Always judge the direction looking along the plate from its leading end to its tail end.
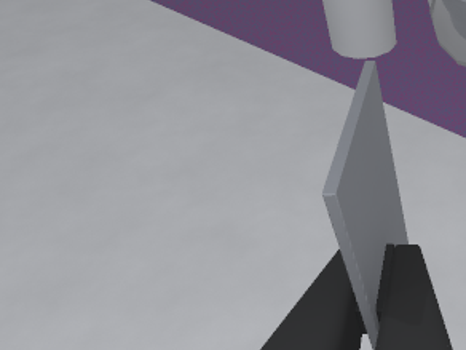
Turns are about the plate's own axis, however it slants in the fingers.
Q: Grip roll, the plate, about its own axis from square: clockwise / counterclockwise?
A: clockwise
